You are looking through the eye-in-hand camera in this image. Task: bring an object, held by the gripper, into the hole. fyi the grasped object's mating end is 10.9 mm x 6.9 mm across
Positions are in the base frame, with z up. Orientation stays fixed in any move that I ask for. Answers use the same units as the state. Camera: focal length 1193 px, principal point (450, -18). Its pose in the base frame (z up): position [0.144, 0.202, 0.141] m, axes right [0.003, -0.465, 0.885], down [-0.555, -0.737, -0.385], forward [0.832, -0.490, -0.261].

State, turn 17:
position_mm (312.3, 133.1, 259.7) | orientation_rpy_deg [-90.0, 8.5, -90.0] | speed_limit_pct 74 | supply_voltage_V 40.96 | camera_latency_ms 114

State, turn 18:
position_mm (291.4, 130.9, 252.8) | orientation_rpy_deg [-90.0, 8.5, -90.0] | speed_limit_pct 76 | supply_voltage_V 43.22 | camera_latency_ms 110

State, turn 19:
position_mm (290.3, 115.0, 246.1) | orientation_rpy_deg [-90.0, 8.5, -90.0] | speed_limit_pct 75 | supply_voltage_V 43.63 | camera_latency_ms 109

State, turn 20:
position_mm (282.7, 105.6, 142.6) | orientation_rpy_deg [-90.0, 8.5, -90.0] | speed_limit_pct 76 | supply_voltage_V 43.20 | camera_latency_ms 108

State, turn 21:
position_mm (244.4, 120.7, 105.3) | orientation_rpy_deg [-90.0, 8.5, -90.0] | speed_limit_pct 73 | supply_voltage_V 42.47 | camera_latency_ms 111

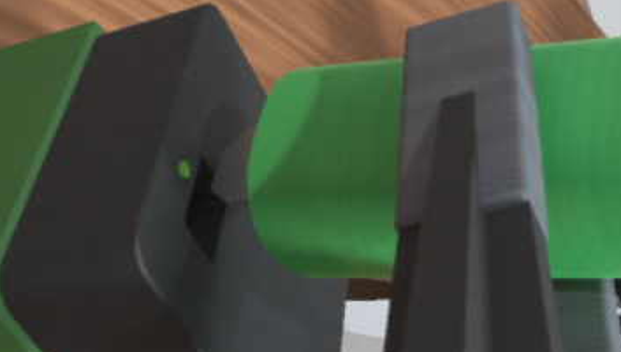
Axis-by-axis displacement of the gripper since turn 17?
(-67.9, -12.4, -154.4)

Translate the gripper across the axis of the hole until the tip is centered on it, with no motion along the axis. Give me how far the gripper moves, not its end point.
(-5.6, 0.3, 0.0)

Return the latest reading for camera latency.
111 ms

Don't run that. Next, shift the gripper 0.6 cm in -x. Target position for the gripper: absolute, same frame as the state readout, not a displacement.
(238.4, 120.7, 105.3)
